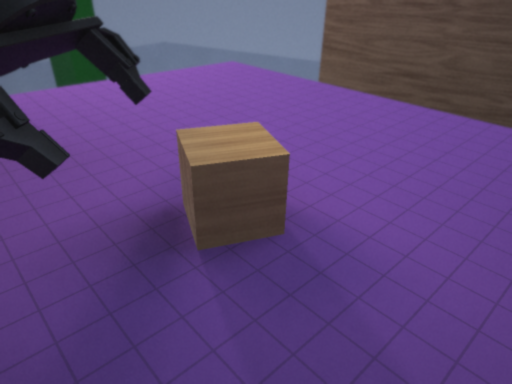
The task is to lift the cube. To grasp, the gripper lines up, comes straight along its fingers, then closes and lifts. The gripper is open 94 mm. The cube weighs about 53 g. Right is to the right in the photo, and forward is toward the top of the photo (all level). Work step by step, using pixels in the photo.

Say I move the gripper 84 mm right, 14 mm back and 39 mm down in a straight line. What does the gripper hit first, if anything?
Path of the gripper's tip: (110, 125) to (262, 202)
Height above the table: 42 mm to 3 mm
After 80 mm, the body of the gripper hits the cube at (176, 130).
Answer: The cube
